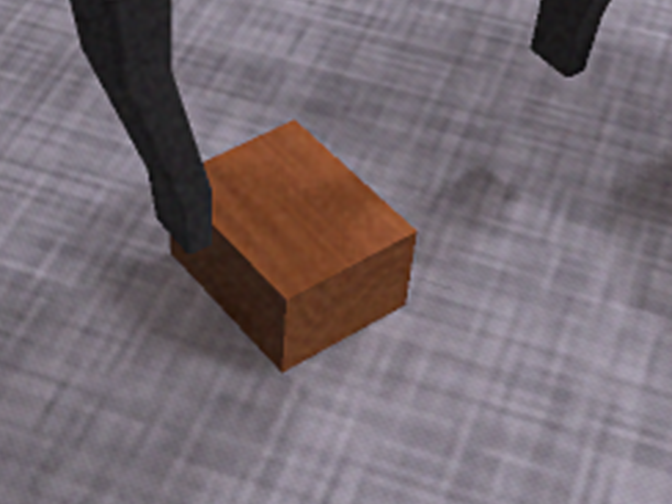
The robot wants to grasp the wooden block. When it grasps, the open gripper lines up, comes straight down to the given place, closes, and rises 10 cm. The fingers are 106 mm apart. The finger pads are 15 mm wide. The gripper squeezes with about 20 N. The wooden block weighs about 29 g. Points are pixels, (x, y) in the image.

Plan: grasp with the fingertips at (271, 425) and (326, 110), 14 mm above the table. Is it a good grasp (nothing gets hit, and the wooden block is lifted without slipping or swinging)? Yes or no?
Yes
